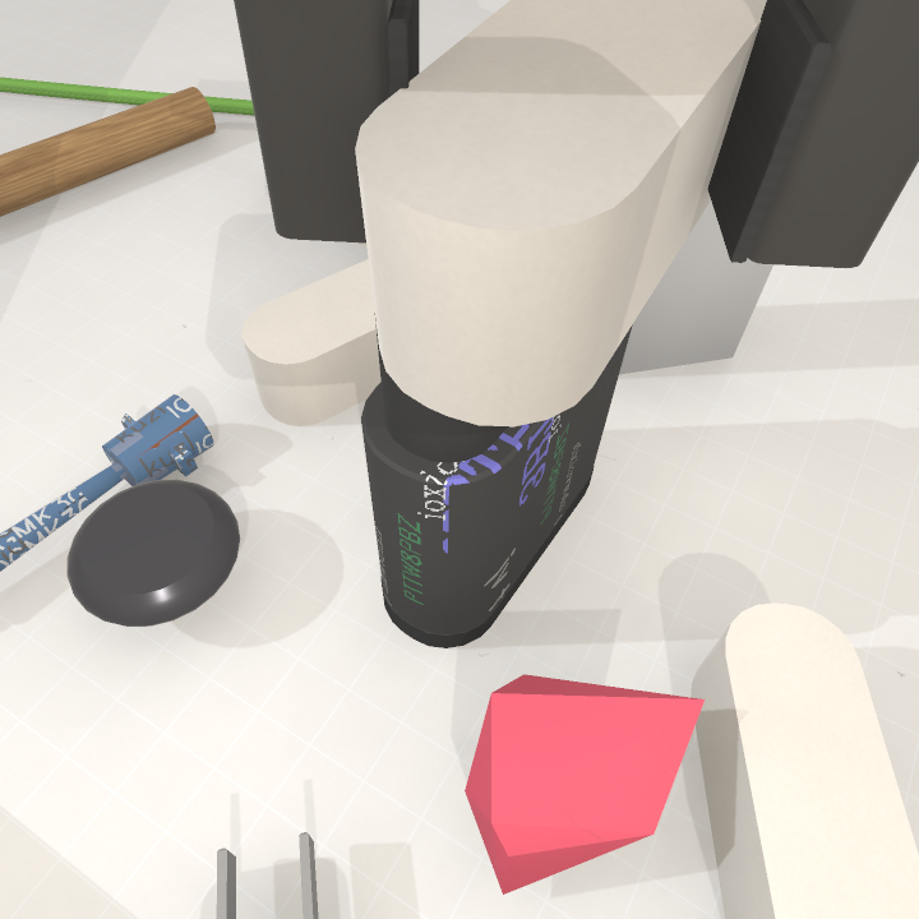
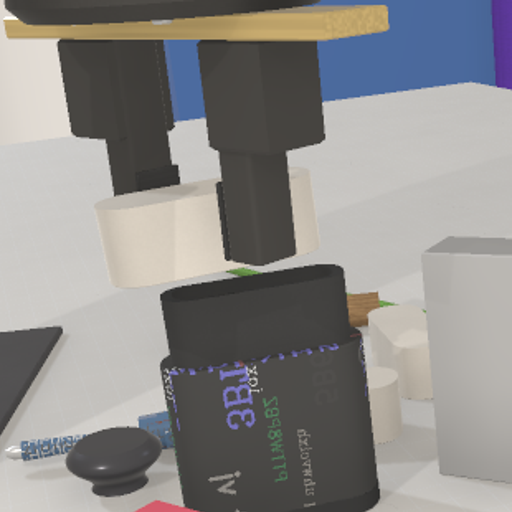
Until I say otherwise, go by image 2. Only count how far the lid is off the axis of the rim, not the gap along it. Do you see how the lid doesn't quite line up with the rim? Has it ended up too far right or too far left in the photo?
It's ended up too far left.

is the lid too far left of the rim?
yes

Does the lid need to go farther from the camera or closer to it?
Farther from the camera, by 13 mm.
